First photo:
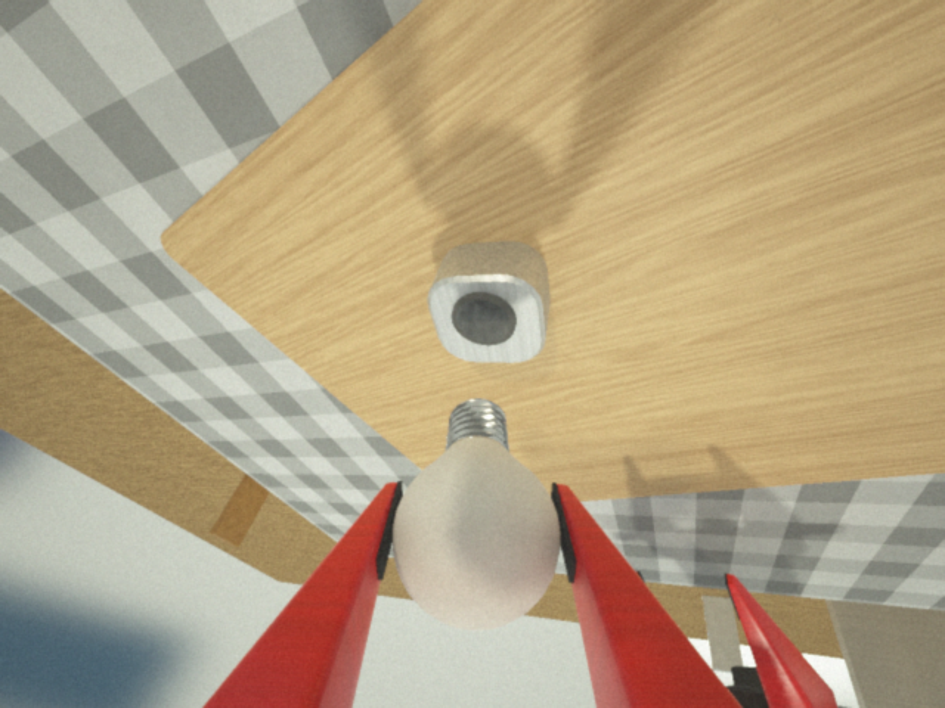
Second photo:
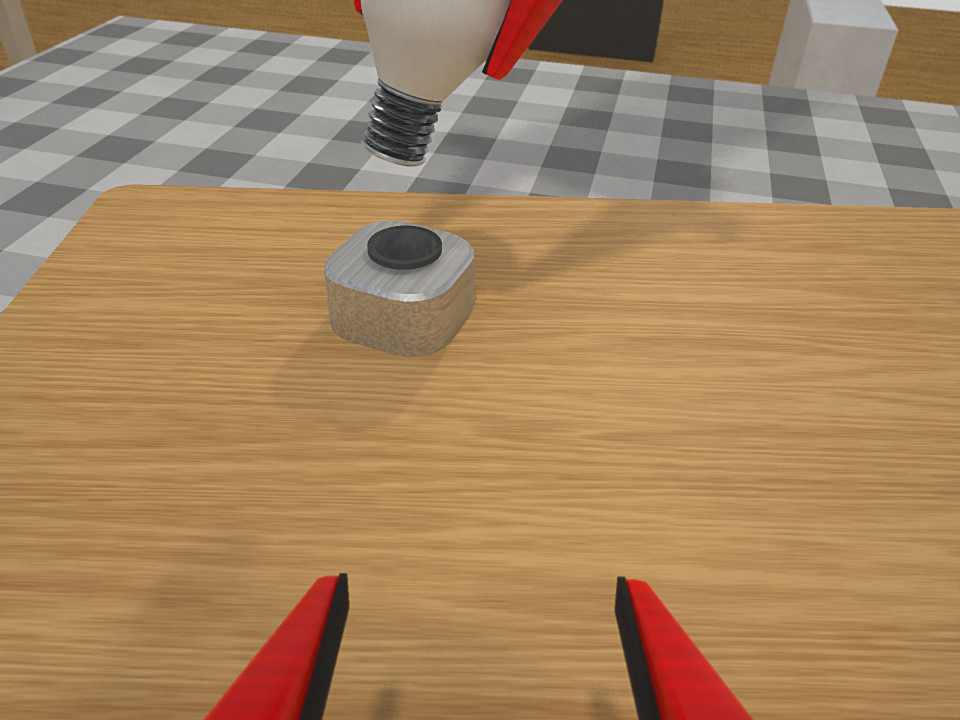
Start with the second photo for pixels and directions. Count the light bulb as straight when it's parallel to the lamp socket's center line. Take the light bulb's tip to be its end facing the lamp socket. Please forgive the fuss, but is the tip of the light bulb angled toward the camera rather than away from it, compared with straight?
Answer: Yes

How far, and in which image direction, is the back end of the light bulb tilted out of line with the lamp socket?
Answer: 18° to the right

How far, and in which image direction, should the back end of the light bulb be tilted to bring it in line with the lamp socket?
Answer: 18° to the left

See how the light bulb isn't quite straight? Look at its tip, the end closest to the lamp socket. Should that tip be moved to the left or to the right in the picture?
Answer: Right

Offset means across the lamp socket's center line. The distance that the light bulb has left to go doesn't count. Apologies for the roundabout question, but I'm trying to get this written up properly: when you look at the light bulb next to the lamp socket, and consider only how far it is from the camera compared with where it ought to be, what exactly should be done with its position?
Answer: Move it farther from the camera

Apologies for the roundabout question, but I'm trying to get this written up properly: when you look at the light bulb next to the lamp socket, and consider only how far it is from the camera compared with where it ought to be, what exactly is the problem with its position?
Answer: It's too close to the camera

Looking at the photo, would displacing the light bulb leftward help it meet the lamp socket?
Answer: No

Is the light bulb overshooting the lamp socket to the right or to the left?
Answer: left
